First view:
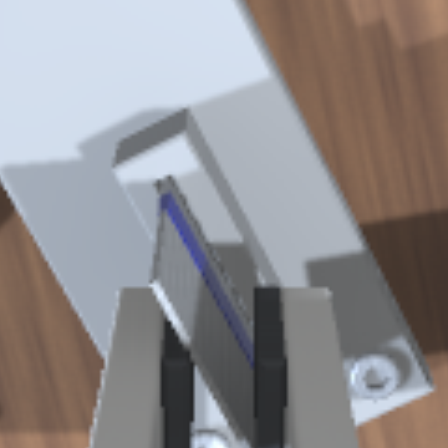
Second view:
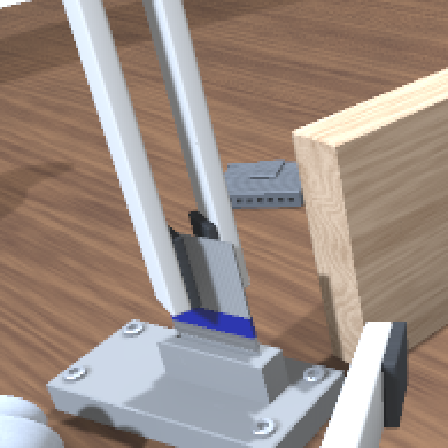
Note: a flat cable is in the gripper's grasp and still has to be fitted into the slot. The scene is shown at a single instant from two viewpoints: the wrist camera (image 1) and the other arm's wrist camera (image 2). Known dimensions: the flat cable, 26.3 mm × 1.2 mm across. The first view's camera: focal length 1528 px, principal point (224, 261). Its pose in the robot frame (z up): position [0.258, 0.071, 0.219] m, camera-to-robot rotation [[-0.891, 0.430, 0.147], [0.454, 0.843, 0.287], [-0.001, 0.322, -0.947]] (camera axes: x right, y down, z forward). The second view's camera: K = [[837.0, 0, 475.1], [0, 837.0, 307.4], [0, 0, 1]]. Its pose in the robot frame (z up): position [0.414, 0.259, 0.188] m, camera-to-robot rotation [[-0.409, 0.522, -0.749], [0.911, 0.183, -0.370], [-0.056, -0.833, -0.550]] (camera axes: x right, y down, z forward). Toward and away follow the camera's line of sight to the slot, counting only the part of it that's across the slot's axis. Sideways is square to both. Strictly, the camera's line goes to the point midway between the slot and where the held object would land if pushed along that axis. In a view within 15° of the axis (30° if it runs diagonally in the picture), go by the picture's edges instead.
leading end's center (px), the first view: (223, 288)
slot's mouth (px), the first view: (222, 287)
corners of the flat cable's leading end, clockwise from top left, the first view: (161, 185), (171, 180), (283, 387), (273, 392)
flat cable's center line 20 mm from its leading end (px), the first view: (223, 360)
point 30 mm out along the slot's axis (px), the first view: (221, 401)
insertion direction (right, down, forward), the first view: [0.00, -0.32, 0.95]
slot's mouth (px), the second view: (217, 344)
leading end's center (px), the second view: (217, 340)
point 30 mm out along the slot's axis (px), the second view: (189, 242)
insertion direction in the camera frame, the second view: [0.06, 0.83, 0.55]
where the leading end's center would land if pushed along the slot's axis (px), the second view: (218, 343)
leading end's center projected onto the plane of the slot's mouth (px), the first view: (223, 285)
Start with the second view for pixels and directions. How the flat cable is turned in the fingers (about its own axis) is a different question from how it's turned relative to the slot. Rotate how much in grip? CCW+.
-27°
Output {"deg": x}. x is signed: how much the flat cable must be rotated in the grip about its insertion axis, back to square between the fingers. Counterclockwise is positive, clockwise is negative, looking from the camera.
{"deg": -27}
